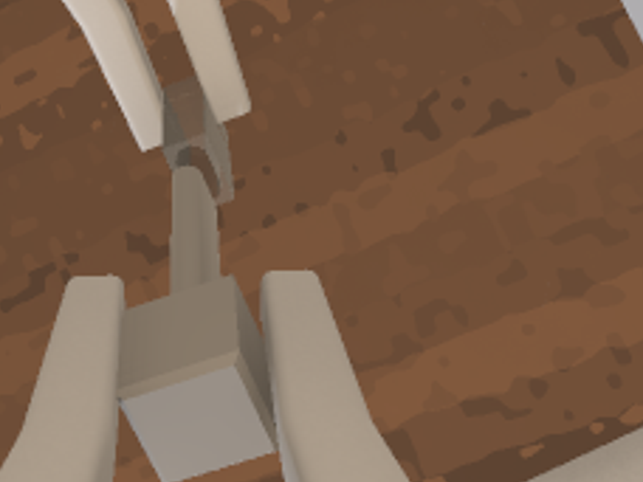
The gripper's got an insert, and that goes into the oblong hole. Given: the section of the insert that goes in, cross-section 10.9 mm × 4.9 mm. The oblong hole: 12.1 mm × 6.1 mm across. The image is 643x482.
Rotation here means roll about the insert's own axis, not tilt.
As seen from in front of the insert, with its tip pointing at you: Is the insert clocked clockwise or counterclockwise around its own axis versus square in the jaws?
clockwise

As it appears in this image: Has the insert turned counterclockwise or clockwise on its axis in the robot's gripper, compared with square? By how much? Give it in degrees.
counterclockwise, 20 degrees
